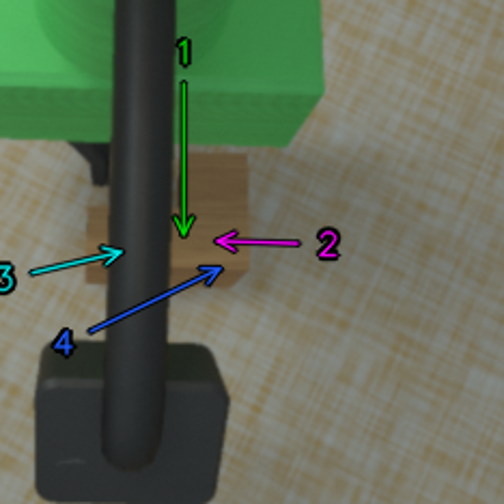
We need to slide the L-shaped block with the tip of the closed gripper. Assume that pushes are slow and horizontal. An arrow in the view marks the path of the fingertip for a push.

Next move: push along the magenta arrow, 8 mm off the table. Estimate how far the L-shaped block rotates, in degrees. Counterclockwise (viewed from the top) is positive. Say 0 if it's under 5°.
0

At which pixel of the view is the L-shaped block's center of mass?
(176, 233)

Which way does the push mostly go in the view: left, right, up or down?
left
